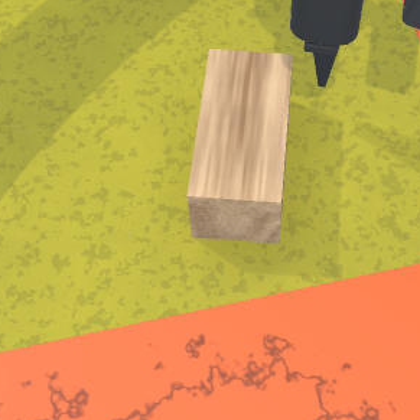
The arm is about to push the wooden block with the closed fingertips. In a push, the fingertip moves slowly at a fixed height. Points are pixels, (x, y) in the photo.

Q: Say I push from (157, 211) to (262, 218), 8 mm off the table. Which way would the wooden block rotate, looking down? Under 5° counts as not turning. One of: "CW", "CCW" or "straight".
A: CCW
